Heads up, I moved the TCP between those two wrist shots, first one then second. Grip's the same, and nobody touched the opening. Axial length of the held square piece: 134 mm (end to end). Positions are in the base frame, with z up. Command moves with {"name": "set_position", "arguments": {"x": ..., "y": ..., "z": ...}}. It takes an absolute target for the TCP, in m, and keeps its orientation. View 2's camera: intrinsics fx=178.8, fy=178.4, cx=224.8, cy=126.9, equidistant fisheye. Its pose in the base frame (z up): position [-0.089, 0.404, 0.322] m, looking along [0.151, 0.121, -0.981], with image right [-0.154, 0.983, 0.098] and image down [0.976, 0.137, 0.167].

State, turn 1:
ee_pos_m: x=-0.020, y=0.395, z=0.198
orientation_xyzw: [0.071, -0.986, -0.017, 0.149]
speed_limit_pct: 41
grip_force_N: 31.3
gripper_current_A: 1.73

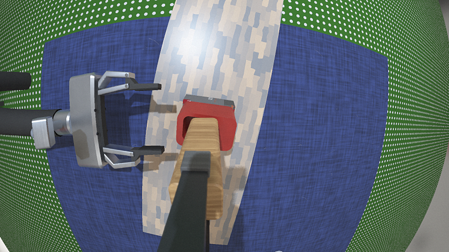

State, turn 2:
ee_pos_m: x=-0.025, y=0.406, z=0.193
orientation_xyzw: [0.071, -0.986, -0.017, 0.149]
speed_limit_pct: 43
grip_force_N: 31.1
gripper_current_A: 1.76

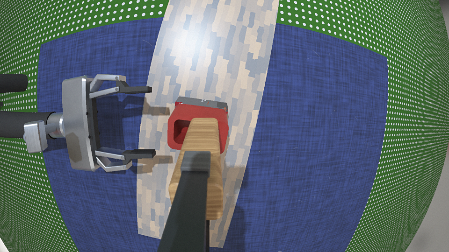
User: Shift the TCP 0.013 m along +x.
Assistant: {"name": "set_position", "arguments": {"x": -0.012, "y": 0.406, "z": 0.193}}
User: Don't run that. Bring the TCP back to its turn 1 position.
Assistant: {"name": "set_position", "arguments": {"x": -0.020, "y": 0.395, "z": 0.198}}
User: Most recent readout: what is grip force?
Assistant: 31.1 N
